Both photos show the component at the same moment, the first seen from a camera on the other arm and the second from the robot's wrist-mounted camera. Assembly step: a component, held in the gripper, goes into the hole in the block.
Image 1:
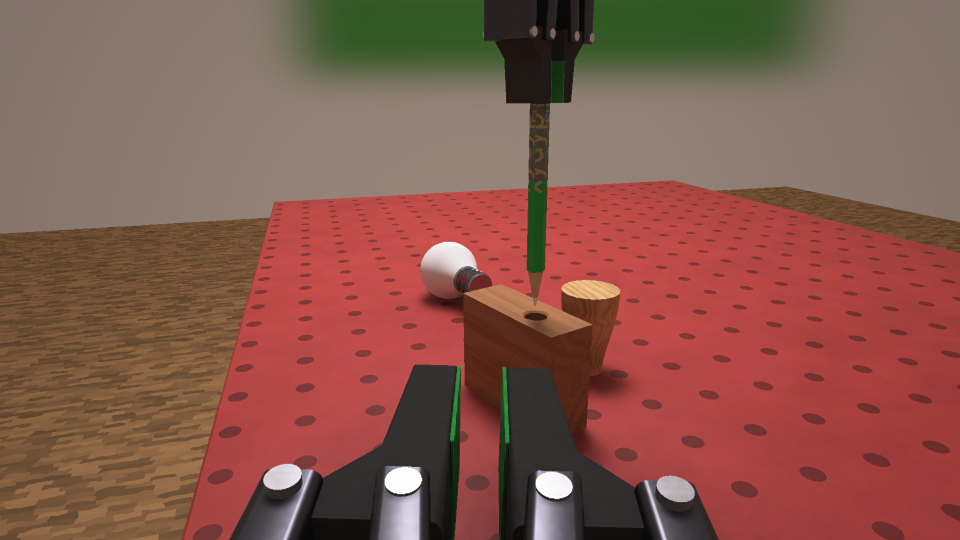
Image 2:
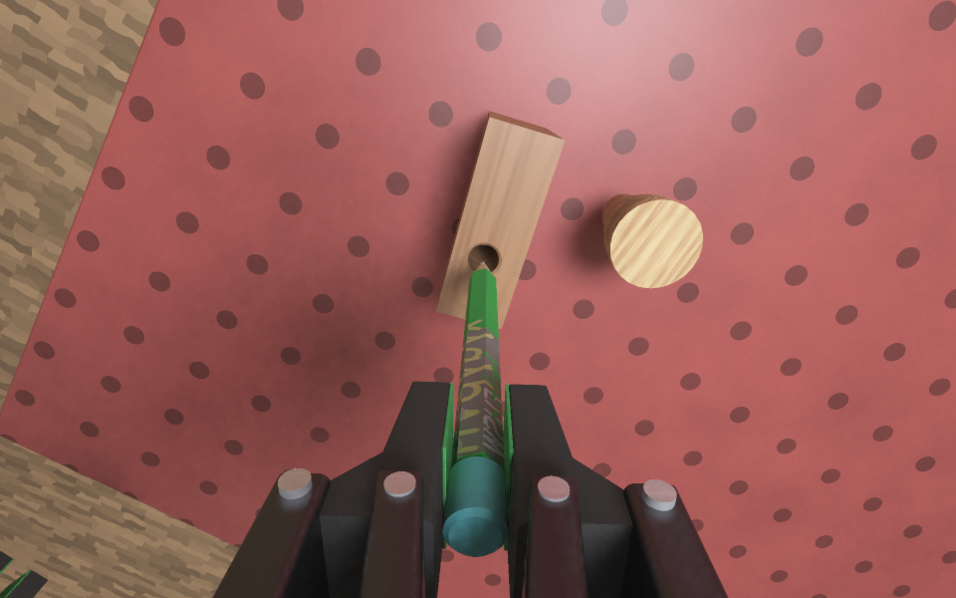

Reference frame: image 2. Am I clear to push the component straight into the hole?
Yes. It's lined up and straight, so slide it straight in.
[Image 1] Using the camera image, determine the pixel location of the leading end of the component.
(534, 305)
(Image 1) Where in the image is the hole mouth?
(535, 315)
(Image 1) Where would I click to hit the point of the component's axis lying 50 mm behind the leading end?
(536, 222)
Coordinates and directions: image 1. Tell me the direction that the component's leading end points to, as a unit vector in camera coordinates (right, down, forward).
[0.01, 0.95, 0.30]
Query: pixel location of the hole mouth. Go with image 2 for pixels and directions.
(483, 260)
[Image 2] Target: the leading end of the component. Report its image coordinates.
(482, 263)
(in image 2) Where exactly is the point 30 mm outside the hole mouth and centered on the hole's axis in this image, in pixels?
(482, 285)
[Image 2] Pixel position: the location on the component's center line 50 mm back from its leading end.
(481, 310)
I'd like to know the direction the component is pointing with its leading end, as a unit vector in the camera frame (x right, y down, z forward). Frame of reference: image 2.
[0.02, -0.38, 0.92]
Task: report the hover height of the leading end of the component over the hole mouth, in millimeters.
6 mm
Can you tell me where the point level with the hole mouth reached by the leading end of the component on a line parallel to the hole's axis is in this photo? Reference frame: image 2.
(483, 258)
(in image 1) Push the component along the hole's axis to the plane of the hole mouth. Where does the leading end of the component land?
(534, 315)
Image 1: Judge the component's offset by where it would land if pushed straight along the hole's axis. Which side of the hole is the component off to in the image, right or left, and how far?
Left, 1 mm
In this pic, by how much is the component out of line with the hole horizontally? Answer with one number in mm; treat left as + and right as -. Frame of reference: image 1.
+1 mm
